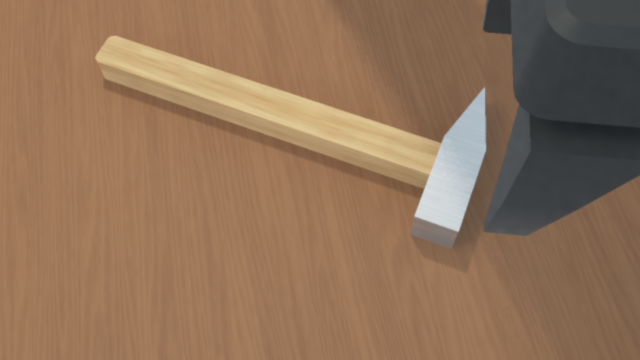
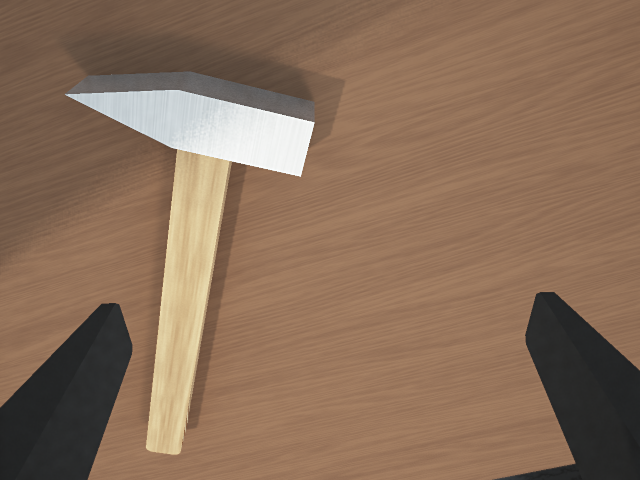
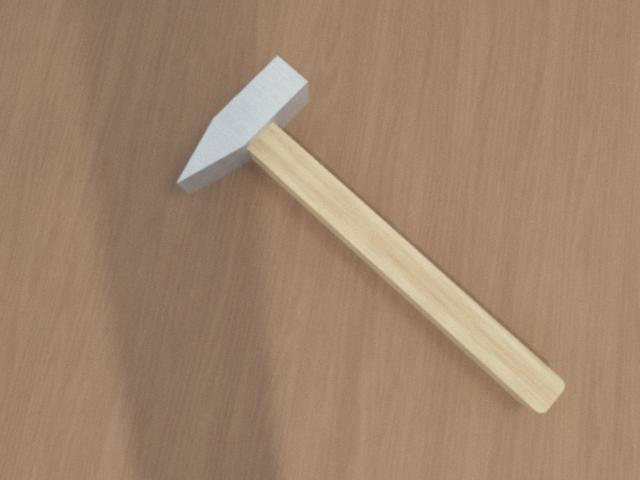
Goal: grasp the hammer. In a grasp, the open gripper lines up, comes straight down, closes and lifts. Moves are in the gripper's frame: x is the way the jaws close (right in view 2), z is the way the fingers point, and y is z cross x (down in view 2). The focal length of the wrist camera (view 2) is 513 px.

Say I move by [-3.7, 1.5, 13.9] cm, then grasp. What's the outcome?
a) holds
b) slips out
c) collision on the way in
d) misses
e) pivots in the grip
a

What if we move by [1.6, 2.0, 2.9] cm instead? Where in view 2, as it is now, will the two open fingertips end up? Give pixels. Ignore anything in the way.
[223, 305] and [536, 297]

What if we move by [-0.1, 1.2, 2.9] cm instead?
[164, 286] and [485, 278]

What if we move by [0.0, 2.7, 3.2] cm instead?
[178, 318] and [476, 310]

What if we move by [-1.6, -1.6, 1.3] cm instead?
[57, 238] and [453, 228]
